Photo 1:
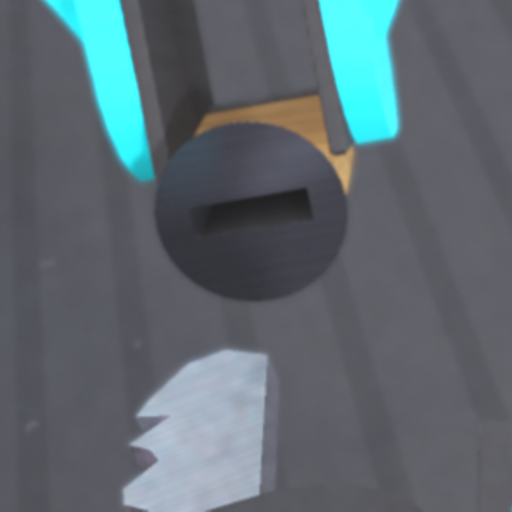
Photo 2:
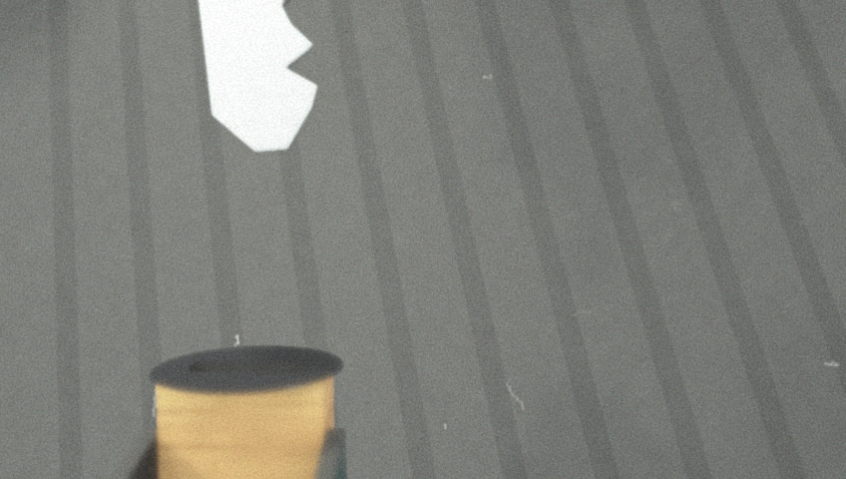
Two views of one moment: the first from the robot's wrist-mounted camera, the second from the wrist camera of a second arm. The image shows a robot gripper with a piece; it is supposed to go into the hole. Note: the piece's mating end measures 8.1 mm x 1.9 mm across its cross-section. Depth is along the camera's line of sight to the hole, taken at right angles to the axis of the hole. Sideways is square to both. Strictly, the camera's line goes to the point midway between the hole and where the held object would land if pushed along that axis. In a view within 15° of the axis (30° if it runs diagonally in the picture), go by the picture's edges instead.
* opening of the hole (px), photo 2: [249, 367]
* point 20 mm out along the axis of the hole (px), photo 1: [207, 336]
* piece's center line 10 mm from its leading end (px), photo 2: [257, 20]
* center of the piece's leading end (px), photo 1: [212, 369]

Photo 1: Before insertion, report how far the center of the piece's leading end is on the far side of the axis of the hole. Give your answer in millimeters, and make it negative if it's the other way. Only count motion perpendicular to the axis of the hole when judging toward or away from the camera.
+4.0

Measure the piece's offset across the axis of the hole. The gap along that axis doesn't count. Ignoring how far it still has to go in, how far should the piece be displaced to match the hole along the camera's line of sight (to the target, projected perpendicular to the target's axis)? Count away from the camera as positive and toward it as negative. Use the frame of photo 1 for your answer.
-4.0 mm

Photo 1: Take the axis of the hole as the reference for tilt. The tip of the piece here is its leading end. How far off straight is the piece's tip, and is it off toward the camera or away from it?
2.7°, away from the camera

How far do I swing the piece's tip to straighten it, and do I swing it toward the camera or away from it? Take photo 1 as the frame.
2.7°, toward the camera
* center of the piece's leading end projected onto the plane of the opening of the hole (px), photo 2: [274, 355]
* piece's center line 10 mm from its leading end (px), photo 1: [200, 453]
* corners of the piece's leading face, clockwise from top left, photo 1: [187, 363], [225, 349], [236, 375], [199, 389]
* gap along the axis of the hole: 16.4 mm
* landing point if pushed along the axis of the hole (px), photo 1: [247, 264]

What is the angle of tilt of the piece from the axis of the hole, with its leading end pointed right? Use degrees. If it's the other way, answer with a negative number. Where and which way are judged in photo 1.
-4.6

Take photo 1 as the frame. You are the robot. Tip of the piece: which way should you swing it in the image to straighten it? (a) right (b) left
a
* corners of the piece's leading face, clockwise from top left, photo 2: [255, 150], [286, 148], [287, 149], [256, 152]
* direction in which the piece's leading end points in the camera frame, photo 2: [0.09, 0.99, 0.08]
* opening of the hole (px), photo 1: [251, 213]
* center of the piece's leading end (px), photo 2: [271, 150]
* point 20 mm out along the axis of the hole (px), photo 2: [243, 98]

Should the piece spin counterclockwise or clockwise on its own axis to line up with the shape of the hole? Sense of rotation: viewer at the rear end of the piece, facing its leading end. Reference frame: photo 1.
clockwise

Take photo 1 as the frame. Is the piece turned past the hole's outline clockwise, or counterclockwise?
counterclockwise

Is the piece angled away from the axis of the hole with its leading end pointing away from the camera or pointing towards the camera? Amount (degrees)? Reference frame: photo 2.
1.2 degrees towards
